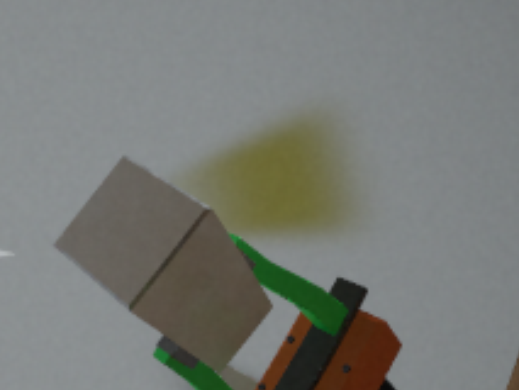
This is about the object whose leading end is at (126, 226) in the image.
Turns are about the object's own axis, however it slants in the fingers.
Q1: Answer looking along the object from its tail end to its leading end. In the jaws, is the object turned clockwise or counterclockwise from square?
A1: counterclockwise
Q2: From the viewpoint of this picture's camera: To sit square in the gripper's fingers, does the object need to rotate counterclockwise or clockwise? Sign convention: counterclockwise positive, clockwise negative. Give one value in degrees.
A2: 8
